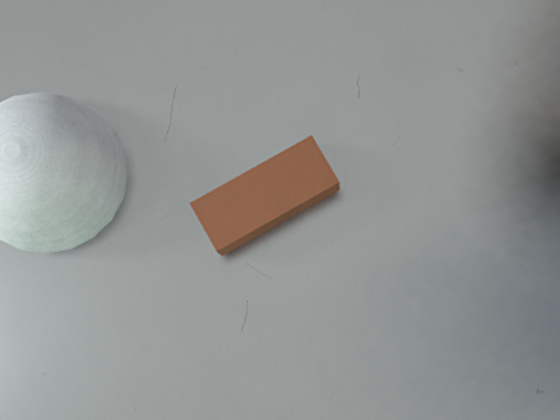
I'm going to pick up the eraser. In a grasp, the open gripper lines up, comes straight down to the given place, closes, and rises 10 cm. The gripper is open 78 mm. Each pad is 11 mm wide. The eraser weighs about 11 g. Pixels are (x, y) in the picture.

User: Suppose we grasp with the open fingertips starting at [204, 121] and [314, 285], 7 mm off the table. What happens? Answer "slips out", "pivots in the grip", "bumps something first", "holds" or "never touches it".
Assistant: holds
